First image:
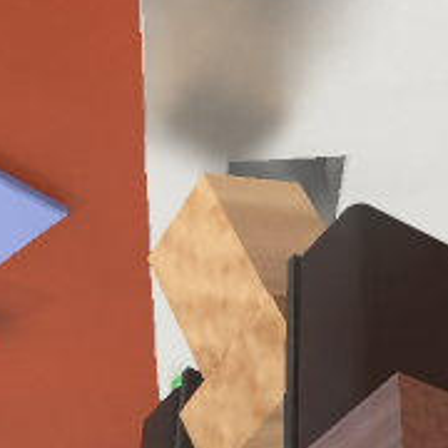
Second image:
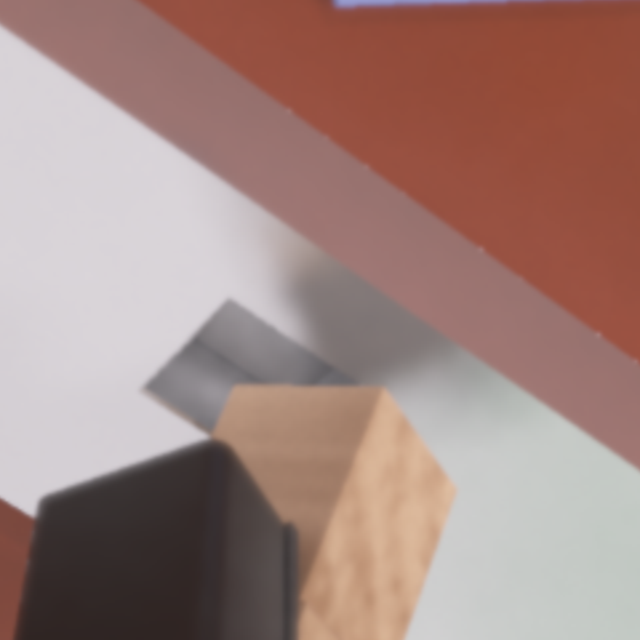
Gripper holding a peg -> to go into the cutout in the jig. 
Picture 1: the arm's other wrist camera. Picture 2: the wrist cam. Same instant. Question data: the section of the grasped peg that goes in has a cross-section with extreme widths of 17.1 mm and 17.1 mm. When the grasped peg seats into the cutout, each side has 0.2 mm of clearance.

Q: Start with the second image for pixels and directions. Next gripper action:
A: Swing the peg's rear end 6° right and 16° towards the camera, pivoting on its tip. Turn it 30° counterclockwise, as seen from its rear end. Shift the peg 10.4 mm left and 6.7 mm away from the camera. Then push it straight in.
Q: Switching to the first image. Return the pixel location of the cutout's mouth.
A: (284, 198)
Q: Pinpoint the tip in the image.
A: (223, 220)
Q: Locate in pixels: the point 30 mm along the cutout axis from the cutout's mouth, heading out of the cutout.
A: (312, 366)
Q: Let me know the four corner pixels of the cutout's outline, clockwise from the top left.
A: (229, 163), (346, 157), (334, 230), (225, 236)
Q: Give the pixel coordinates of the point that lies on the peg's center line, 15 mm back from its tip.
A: (266, 301)
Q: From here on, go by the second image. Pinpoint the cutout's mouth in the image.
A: (253, 392)
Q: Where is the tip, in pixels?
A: (346, 437)
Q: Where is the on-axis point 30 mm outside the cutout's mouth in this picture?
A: (181, 615)
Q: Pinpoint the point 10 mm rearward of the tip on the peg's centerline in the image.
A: (312, 524)
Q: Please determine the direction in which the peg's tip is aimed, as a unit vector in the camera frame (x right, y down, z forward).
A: [0.34, -0.81, 0.48]
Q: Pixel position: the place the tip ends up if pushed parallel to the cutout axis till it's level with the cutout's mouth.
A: (362, 376)
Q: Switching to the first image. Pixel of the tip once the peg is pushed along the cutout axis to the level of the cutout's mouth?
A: (218, 173)
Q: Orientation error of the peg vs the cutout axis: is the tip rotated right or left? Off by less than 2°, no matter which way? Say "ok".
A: Left
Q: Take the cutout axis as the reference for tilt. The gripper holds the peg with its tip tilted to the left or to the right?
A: The tip is tilted to the left.
